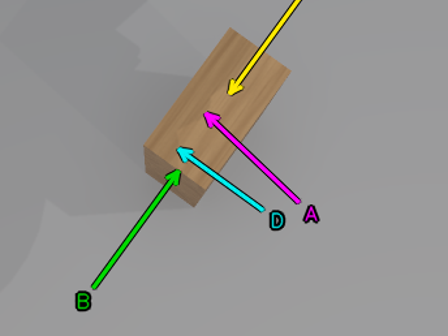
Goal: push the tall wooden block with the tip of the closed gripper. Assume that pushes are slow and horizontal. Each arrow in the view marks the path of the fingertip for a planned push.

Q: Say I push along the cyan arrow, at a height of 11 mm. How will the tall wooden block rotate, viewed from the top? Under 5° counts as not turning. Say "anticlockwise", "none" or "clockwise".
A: clockwise
